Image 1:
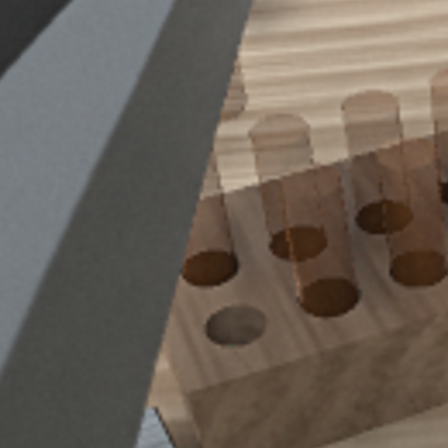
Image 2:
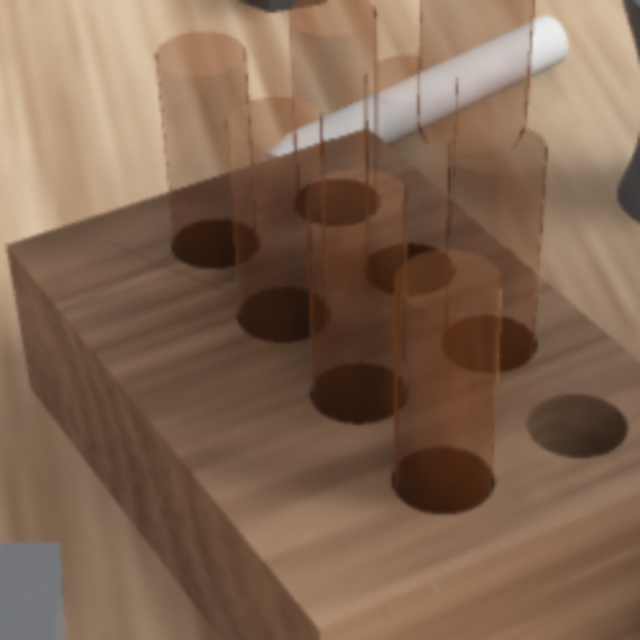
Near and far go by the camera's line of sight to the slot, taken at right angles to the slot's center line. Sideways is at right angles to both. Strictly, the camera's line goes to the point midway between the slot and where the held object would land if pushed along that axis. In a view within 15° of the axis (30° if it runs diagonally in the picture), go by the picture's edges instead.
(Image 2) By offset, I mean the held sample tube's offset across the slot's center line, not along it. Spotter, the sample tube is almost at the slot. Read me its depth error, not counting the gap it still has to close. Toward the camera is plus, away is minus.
+2 mm

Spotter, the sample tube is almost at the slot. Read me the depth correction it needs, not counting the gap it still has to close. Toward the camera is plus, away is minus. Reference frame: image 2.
-2 mm

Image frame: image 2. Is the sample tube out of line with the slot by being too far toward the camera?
Yes

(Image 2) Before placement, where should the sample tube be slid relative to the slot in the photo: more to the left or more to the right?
It should be slid more to the right.

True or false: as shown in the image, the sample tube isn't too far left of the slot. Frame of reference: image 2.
False
